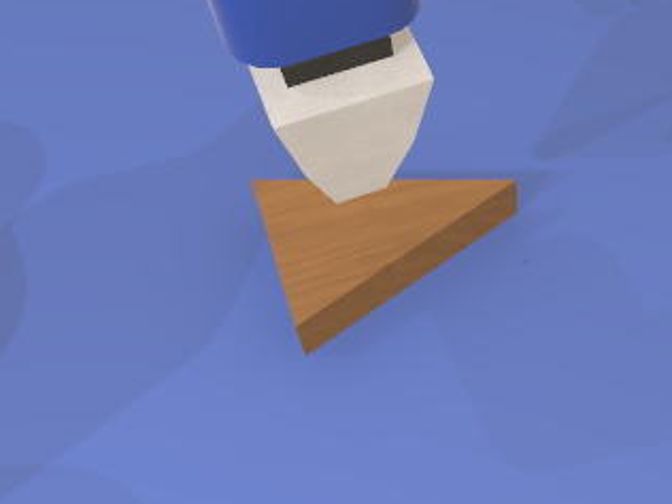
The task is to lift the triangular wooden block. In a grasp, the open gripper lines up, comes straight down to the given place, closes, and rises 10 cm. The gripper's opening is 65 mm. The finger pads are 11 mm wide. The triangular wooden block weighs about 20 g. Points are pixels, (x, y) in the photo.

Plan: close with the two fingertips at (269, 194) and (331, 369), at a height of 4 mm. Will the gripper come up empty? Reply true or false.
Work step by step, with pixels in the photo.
Way in: clear.
The fingers overlap it by 13 mm from their tips.
Width at the pads: 52 mm
Once gripped, the pads press on it head-on.
Weight: about 20 g
Center of mass: (359, 242), 22 mm horizontally from the middle of where it's gripped
The pads can hold that.
Answer: false
